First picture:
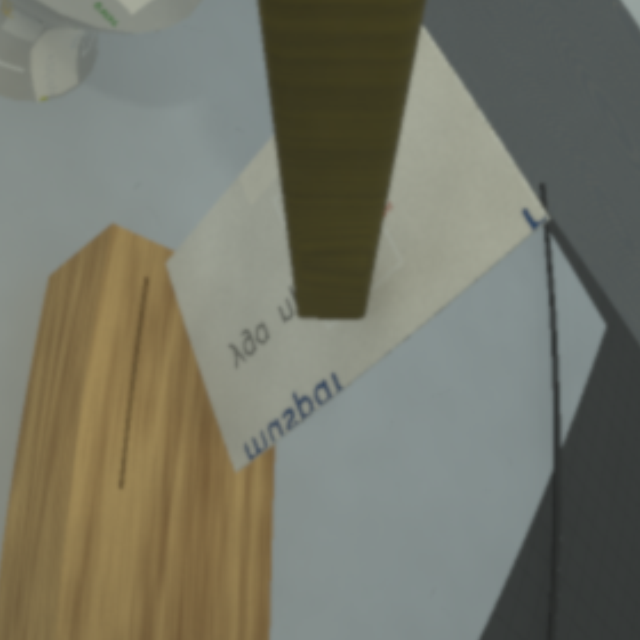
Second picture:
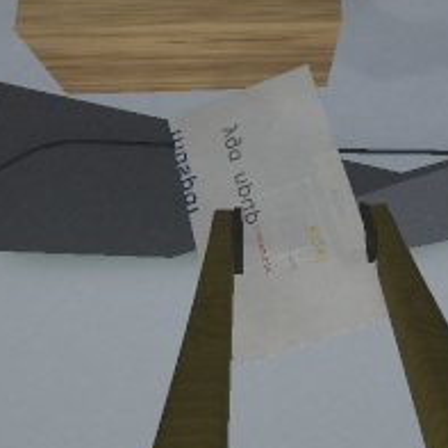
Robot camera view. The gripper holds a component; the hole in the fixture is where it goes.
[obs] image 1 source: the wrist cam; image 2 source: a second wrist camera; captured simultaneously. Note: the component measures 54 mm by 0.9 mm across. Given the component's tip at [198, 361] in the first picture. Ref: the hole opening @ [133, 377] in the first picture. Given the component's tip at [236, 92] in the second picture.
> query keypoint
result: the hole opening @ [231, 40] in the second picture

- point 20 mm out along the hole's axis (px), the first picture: [180, 353]
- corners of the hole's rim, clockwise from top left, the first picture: [144, 279], [148, 281], [123, 485], [119, 483]
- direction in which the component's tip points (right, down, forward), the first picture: [-0.61, 0.62, 0.49]
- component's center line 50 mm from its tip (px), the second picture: [274, 226]
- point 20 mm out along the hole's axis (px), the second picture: [232, 92]
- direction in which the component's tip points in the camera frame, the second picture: [-0.26, -0.87, 0.41]
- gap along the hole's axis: 17.0 mm
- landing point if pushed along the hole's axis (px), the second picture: [235, 49]
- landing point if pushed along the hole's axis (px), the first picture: [158, 380]
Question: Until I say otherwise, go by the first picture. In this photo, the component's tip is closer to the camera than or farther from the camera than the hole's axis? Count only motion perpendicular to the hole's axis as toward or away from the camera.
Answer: farther
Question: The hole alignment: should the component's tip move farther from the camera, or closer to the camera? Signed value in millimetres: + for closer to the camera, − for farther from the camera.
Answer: 6.0
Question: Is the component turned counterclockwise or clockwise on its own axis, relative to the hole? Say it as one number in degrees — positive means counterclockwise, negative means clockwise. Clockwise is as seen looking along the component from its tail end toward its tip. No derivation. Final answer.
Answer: 16
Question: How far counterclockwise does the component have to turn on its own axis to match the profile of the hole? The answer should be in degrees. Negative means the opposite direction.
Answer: -16
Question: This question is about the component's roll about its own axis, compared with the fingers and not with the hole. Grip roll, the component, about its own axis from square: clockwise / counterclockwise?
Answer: counterclockwise
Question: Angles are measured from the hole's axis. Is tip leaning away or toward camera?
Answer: toward
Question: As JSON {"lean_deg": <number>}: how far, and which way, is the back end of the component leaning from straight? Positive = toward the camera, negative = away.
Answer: {"lean_deg": -5}
